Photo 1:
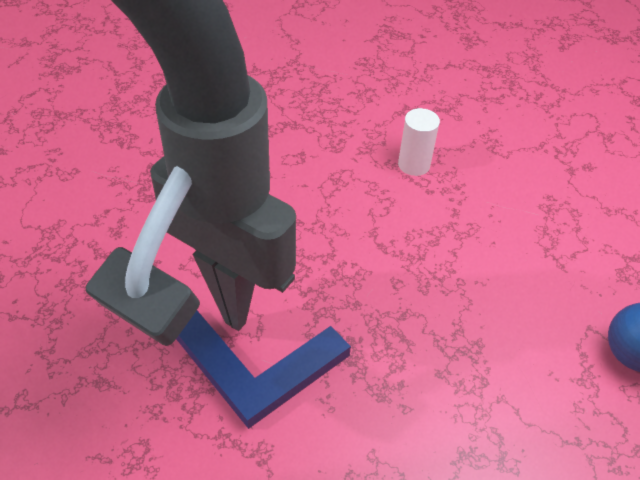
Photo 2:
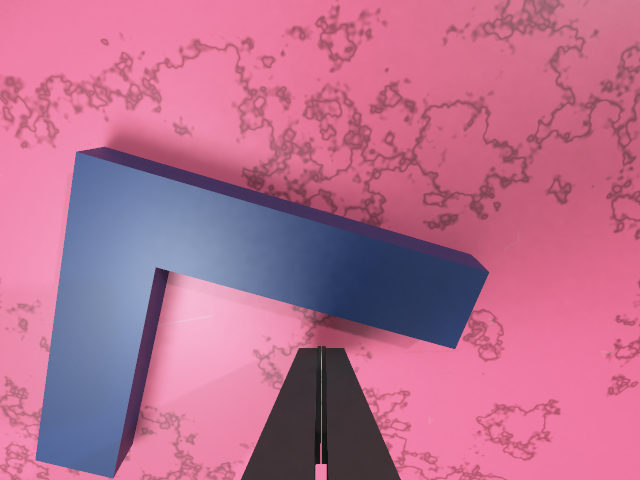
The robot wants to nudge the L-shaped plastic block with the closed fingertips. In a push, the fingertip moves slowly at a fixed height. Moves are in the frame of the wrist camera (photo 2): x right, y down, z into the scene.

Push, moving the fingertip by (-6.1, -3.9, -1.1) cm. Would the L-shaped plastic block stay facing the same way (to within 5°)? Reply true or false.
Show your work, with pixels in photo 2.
The push goes from (321, 359) to (115, 238).
In photo 2, it goes mostly left.
The center of mass is at (205, 294).
The push's line passes through the center of mass.
Pushing left, through the center of mass, slides it with almost no turn.
Answer: true
